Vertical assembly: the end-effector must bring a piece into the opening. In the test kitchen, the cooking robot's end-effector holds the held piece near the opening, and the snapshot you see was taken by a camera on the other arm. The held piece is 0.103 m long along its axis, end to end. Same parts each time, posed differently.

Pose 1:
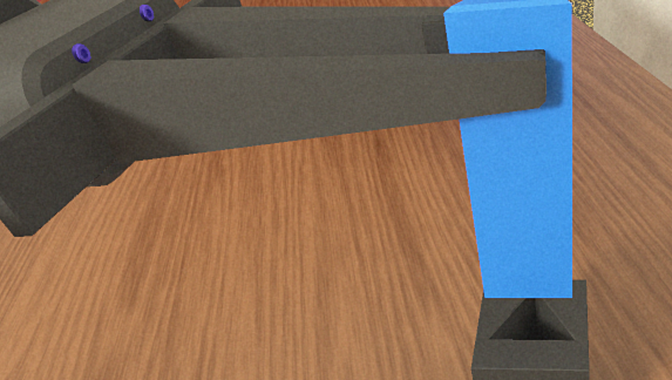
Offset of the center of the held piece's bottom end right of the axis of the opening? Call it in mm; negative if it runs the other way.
0.0

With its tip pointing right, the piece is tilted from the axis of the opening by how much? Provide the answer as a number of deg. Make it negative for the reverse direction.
0

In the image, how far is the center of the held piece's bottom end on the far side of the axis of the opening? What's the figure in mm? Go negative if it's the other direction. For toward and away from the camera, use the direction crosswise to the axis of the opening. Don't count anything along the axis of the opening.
0.0

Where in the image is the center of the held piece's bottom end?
(529, 283)

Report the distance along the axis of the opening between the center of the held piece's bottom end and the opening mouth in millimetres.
20.8 mm

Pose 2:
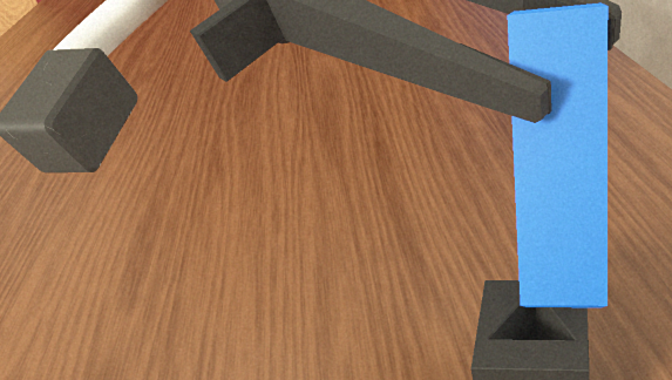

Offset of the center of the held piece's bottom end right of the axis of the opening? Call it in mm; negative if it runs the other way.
13.1

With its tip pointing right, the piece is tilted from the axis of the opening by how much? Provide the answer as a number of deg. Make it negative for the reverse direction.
-1

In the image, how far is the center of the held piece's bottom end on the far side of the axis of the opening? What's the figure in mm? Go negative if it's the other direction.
-0.1

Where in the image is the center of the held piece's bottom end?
(564, 300)

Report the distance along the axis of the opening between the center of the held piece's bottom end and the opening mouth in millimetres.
11.0 mm

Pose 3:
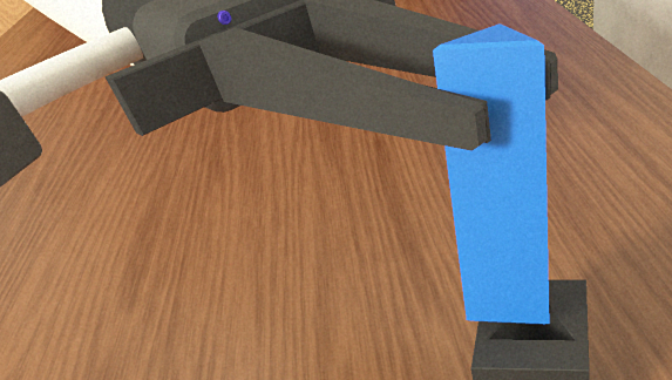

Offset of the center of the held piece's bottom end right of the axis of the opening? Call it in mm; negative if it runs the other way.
-8.3

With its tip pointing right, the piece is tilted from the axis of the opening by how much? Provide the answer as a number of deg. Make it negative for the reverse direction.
-2

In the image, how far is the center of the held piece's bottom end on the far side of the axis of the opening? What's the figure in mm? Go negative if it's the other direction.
1.2

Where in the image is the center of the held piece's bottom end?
(510, 309)

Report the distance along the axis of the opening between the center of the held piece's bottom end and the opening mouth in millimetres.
6.3 mm

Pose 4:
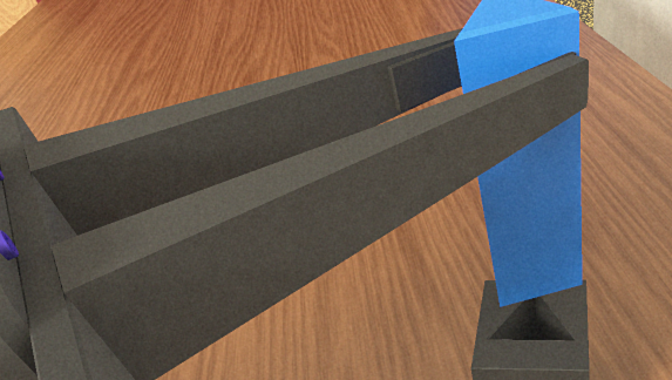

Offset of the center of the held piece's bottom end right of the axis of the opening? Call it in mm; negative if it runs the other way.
1.8

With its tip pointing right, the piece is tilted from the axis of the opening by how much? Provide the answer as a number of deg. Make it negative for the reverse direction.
2

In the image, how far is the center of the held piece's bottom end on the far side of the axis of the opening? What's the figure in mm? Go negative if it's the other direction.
3.4

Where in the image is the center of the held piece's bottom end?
(534, 280)

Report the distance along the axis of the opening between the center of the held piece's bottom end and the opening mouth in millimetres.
18.8 mm

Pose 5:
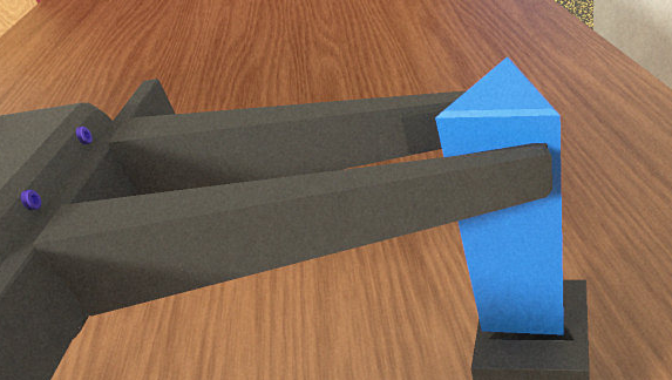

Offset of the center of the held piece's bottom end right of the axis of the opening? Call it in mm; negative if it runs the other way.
-3.0

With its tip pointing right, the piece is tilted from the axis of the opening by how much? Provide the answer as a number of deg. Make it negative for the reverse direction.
1

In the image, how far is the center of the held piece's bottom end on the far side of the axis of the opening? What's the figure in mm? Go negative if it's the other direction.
1.0

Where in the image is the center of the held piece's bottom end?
(524, 315)

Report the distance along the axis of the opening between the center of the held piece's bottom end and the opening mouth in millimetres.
2.6 mm

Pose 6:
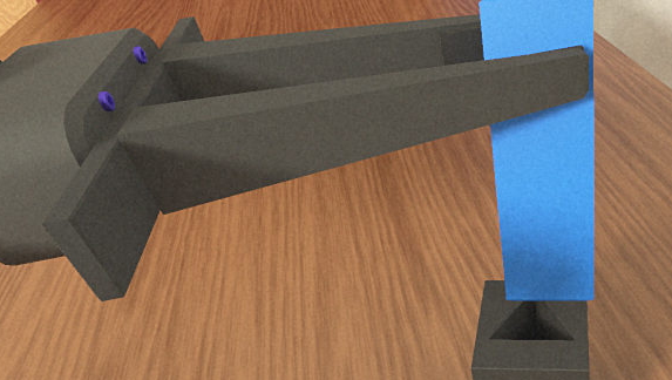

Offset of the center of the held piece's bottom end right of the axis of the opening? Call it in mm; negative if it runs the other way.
8.0

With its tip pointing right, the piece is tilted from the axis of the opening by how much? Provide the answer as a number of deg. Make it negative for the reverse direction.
0

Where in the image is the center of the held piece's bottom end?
(550, 289)

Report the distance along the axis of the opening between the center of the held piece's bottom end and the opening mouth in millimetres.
16.8 mm

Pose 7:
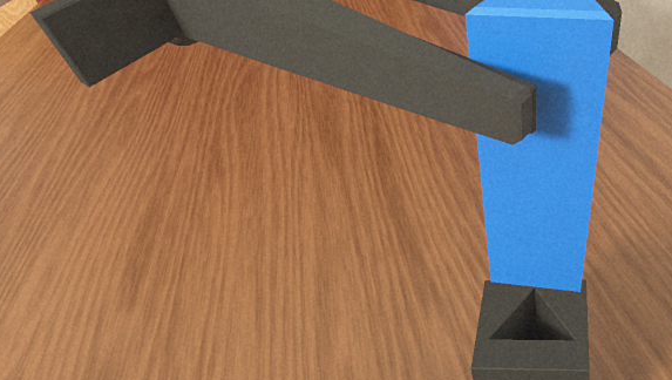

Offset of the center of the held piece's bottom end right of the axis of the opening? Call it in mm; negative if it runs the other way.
3.6

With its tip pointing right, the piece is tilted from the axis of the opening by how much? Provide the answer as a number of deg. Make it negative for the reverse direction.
-2

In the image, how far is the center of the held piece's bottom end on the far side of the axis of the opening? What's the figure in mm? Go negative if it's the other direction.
-1.2

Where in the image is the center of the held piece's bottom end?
(538, 268)

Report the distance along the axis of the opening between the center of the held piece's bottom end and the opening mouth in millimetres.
29.1 mm

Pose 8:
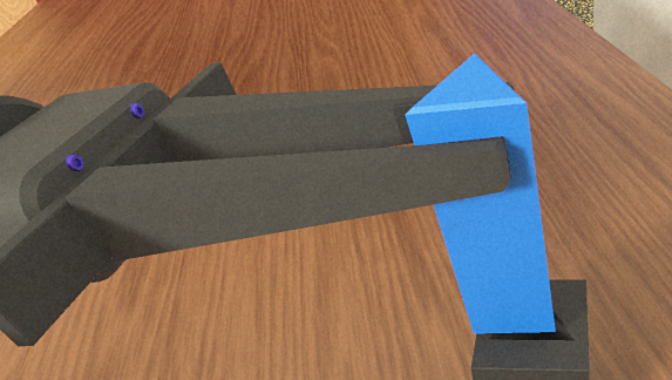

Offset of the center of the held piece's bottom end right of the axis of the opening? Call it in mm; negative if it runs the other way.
-6.5

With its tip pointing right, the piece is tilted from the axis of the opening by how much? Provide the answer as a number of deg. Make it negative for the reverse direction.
4

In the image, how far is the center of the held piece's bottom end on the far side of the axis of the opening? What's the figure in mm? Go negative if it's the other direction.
0.5

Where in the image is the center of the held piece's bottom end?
(515, 315)

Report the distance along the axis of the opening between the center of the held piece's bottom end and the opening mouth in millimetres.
3.5 mm
